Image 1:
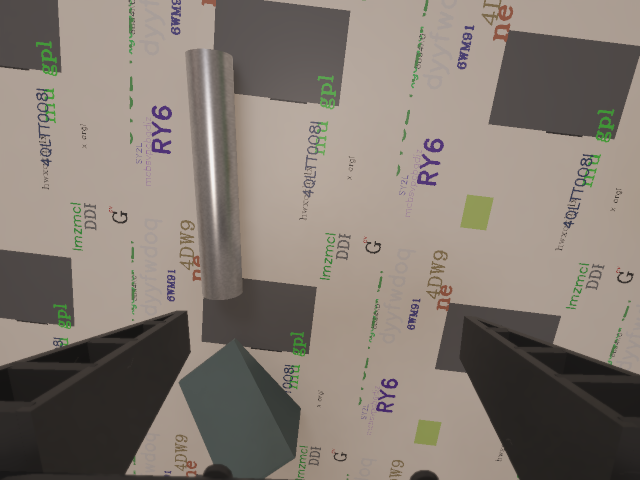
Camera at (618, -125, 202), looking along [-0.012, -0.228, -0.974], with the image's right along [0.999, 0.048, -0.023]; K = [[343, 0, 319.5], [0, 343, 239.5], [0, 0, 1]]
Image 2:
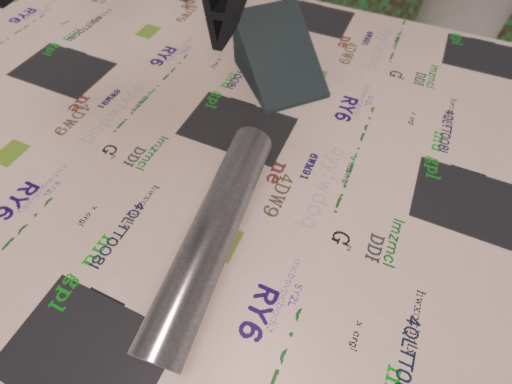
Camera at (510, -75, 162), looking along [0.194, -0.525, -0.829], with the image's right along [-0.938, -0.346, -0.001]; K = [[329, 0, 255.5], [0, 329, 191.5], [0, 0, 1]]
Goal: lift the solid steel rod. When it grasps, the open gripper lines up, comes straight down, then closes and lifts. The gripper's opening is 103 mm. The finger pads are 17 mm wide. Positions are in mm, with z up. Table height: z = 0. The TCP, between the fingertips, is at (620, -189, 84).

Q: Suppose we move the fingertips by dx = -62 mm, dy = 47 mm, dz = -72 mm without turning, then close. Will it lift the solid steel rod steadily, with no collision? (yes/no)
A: yes
